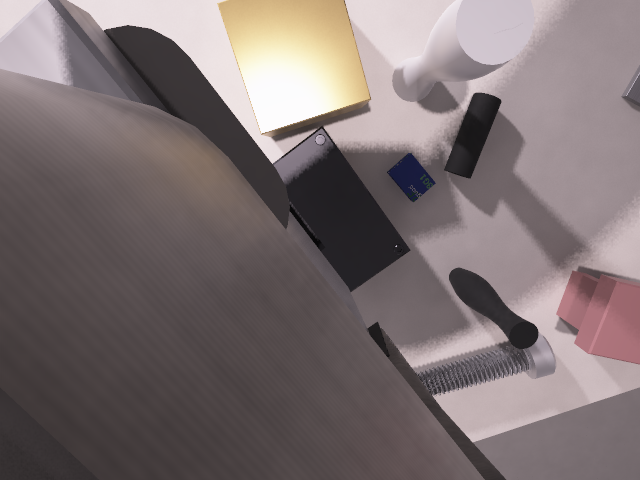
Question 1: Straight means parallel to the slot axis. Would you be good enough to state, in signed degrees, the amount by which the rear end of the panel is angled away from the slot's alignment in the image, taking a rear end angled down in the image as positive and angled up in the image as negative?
-8.3°

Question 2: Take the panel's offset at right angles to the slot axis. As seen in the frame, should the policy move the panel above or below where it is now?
Above

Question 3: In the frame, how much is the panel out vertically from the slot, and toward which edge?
2.9 mm, toward the bottom edge

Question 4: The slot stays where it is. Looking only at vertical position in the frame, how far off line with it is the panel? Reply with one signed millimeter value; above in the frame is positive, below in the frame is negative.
-2.9 mm

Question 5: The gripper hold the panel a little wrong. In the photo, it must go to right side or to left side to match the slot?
Left side
